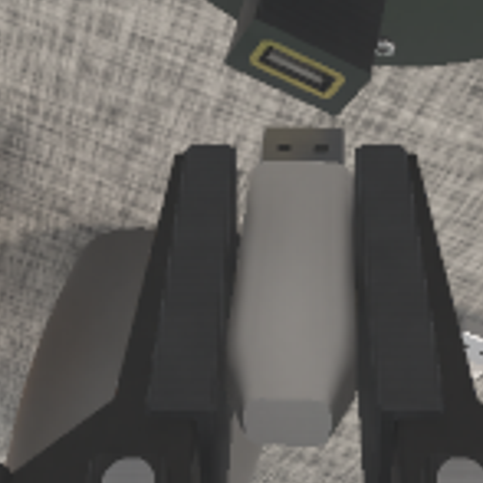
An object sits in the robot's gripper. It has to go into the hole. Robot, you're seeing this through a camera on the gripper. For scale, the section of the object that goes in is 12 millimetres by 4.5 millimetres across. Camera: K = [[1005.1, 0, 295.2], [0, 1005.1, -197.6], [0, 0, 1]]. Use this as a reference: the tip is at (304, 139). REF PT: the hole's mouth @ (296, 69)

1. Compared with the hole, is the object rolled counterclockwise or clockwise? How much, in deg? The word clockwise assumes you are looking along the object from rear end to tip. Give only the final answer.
Counterclockwise, 28 degrees
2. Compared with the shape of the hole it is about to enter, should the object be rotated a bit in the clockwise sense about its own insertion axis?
Yes
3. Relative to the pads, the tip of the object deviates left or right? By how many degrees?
Right, 2 degrees
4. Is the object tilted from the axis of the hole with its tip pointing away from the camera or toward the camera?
Away
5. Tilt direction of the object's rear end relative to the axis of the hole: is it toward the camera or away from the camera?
Toward
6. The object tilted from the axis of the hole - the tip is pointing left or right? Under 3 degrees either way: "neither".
Left
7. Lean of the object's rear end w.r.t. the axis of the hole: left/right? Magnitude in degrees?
Right, 5 degrees
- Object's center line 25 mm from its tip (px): (297, 253)
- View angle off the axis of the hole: 52 degrees
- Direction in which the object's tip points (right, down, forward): [0.04, -0.25, 0.97]
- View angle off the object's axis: 33 degrees
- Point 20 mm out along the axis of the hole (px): (268, 179)
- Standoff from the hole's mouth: 0.0110 m
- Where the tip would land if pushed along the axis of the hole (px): (317, 80)
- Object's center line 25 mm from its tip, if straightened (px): (266, 300)
